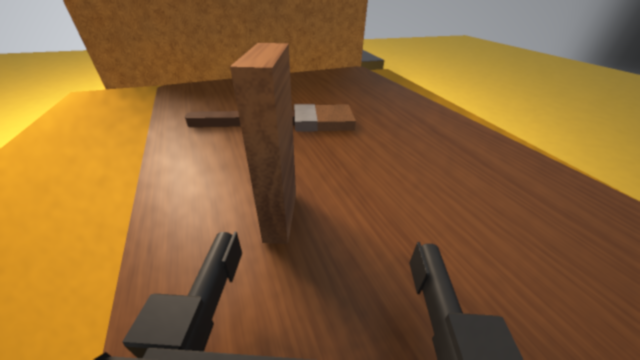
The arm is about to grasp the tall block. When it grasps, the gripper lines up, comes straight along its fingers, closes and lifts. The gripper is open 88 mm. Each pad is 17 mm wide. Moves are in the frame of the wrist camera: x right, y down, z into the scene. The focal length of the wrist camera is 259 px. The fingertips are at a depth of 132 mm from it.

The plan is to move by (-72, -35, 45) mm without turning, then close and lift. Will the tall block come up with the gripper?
No

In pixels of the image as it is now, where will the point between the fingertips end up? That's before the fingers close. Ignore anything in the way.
(218, 179)

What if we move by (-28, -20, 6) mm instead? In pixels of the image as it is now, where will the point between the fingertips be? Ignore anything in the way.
(272, 207)

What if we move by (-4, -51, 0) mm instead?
(318, 147)

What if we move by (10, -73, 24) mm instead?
(340, 115)

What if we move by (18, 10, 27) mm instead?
(354, 251)

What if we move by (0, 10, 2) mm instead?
(325, 266)
